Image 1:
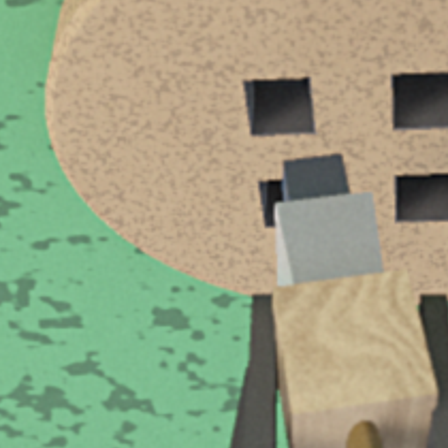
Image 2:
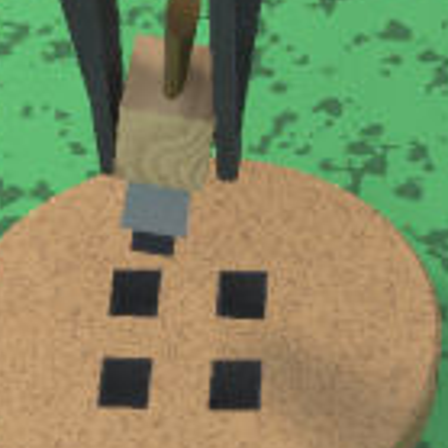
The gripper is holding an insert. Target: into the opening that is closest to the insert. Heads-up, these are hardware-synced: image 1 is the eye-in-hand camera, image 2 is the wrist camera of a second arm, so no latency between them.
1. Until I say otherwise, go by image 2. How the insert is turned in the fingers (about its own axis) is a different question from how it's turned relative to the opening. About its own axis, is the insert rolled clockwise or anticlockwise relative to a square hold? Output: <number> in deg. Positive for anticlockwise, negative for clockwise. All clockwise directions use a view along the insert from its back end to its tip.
0.0

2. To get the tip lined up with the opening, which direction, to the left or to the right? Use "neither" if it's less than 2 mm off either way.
Left

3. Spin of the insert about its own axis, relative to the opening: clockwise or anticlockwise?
Clockwise

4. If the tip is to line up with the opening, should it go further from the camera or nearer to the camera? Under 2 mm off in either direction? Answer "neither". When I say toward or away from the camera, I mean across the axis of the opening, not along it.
neither

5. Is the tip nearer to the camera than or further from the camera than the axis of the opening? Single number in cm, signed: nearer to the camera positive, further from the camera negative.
-0.1

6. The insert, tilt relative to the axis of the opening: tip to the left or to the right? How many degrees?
8.5° left

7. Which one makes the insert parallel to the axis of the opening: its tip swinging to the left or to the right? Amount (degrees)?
8.5° right

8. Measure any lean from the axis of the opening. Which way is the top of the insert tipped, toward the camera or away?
toward
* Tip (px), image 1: (311, 180)
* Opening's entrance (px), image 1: (280, 107)
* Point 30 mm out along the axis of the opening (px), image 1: (274, 336)
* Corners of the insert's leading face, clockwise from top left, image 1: (283, 159), (340, 152), (339, 199), (284, 206)
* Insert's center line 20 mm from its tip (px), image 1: (343, 342)
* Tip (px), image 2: (155, 234)
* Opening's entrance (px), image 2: (135, 292)
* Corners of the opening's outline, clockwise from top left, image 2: (114, 269), (161, 270), (156, 315), (109, 315)
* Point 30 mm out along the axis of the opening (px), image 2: (120, 146)
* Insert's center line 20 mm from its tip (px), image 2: (167, 135)
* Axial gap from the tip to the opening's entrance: 1.2 cm
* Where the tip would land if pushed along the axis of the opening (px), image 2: (159, 287)
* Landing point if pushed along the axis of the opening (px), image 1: (311, 99)
